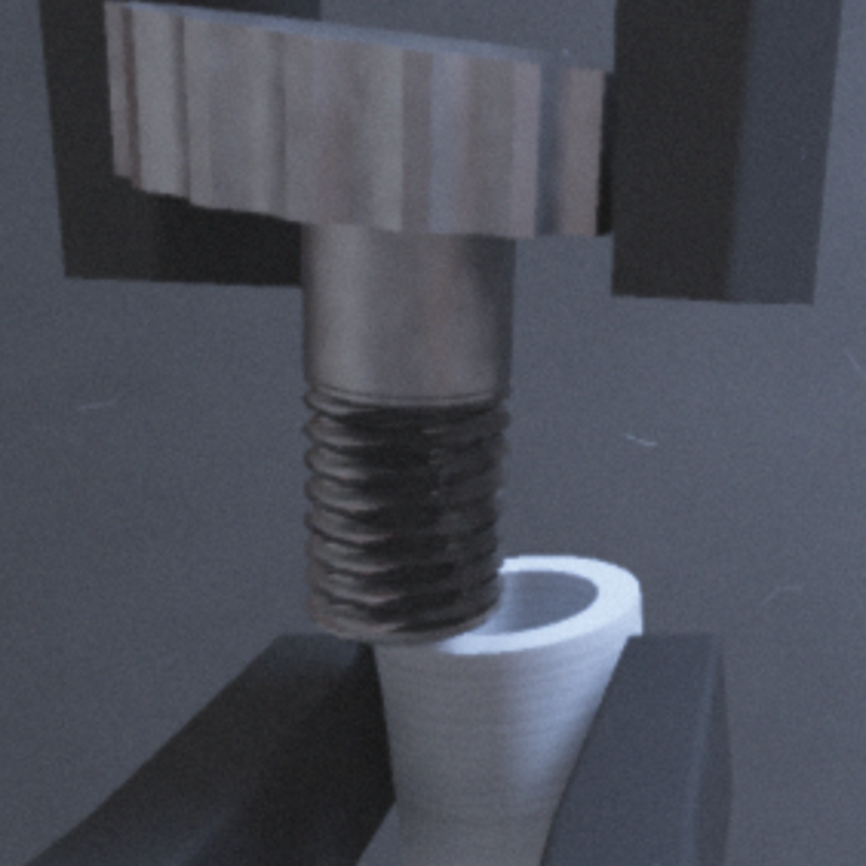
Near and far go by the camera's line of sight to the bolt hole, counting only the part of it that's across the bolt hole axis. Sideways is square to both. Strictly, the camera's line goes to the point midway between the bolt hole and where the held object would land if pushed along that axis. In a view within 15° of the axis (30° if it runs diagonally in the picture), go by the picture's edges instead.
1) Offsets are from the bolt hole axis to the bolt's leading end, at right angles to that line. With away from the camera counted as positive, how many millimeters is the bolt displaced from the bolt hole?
-12.7 mm
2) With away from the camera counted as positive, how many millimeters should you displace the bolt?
12.7 mm
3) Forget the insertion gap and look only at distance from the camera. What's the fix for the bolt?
Move it away from the camera.
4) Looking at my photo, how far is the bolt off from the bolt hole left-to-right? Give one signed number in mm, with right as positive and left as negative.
-8.8 mm
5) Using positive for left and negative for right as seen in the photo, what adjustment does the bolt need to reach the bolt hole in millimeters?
-8.8 mm
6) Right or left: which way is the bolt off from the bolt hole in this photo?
It's off to the left.
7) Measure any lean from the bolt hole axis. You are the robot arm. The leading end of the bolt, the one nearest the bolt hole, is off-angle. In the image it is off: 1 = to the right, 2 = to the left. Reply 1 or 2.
2
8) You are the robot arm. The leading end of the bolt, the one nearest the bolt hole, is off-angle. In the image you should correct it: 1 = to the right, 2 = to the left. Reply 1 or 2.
1
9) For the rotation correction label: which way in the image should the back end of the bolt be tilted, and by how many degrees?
Left, 6°
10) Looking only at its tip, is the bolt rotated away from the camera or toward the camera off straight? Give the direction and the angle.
Away from the camera, 5°
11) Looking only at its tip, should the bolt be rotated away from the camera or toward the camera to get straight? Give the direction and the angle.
Toward the camera, 5°
